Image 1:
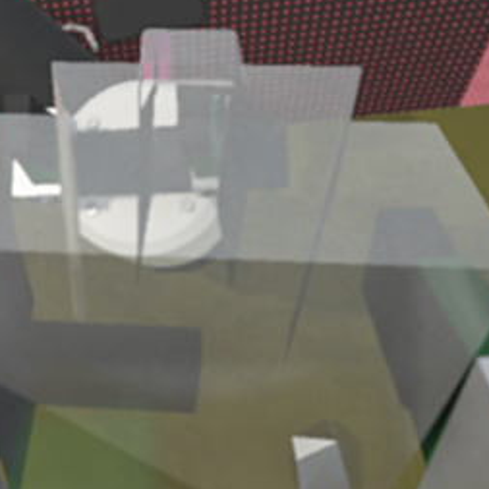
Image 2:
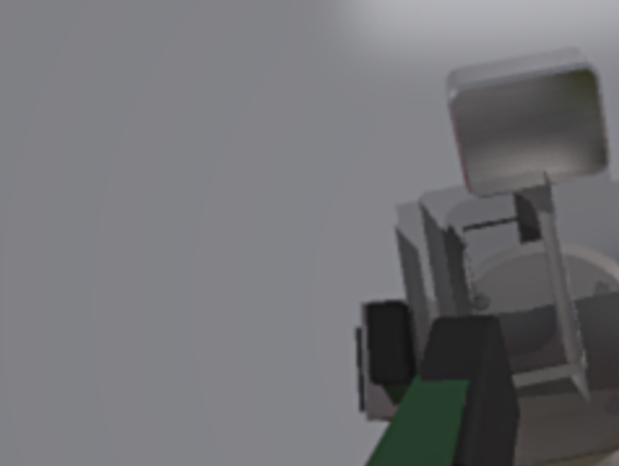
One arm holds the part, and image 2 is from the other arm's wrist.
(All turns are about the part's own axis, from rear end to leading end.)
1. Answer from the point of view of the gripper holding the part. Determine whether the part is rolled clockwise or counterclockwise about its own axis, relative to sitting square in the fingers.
clockwise
